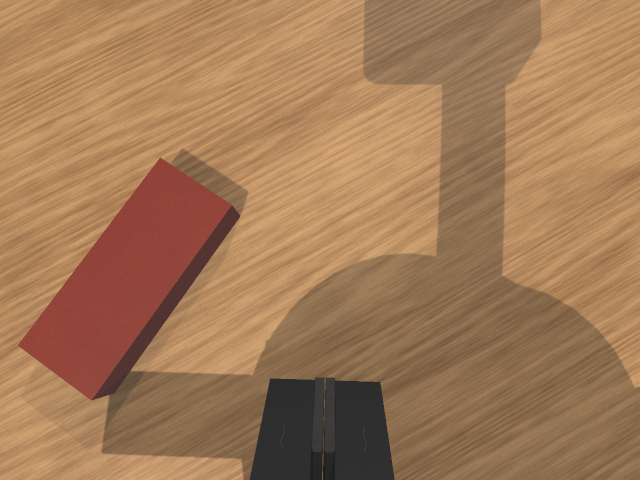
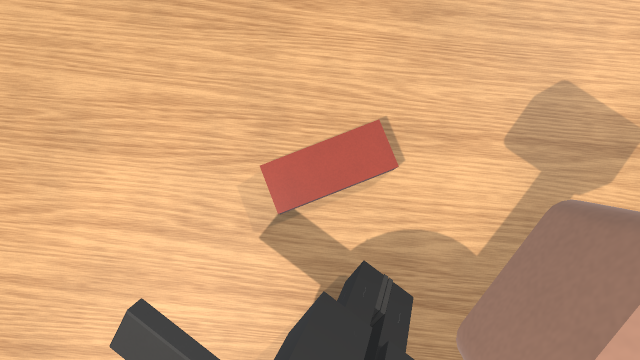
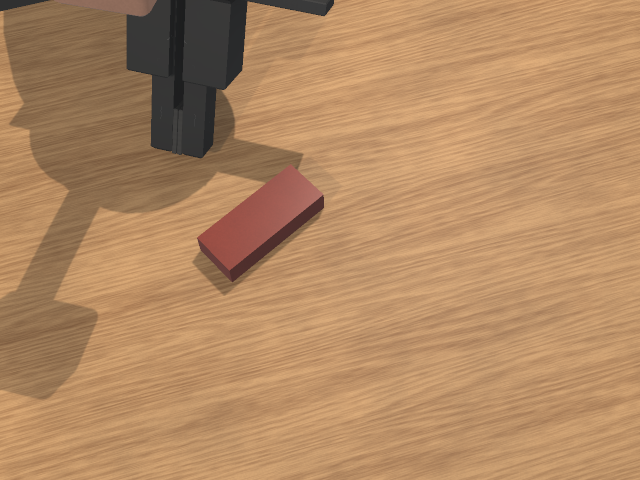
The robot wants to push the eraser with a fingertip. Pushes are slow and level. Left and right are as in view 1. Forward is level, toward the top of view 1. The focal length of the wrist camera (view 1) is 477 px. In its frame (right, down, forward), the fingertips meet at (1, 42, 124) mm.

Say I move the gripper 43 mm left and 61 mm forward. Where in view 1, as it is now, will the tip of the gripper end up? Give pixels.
(174, 178)

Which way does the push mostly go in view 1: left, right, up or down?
up

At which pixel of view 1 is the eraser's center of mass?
(137, 276)

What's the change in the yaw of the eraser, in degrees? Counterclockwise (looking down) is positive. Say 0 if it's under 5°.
46
